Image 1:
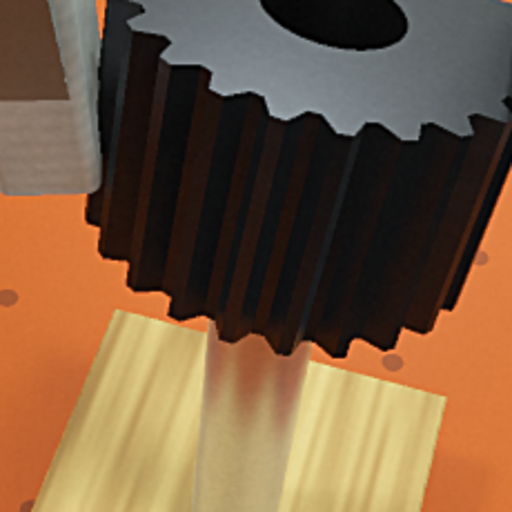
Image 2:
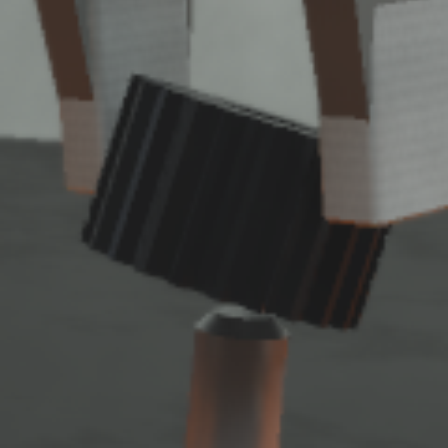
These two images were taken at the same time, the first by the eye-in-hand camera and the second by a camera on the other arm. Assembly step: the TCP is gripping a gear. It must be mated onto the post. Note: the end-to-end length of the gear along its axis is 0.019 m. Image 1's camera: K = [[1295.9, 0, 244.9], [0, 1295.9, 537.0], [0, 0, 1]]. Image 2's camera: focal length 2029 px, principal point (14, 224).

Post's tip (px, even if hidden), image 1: (277, 219)
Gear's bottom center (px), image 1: (278, 225)
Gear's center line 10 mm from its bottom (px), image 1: (305, 120)
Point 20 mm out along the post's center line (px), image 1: (305, 32)
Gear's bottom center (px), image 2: (217, 281)
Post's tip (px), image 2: (243, 312)
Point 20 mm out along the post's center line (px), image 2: (260, 138)
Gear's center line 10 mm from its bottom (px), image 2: (245, 196)
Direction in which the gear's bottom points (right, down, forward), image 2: [-0.30, 0.95, 0.12]
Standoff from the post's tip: 4 mm
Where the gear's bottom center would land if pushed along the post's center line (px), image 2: (214, 314)
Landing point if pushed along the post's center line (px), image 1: (274, 255)
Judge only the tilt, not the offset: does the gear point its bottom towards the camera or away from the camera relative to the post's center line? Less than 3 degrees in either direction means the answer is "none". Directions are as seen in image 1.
Towards
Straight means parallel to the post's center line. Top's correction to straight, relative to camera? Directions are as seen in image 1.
12° toward the camera.
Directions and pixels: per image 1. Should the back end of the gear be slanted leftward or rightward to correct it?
It should be slanted leftward.
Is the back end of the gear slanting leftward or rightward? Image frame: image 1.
It slants rightward.
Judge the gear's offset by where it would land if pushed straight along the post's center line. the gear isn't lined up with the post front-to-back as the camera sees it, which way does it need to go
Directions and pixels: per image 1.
back, away from the camera
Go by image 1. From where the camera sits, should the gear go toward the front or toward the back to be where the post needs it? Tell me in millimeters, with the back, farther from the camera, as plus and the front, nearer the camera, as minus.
+4 mm
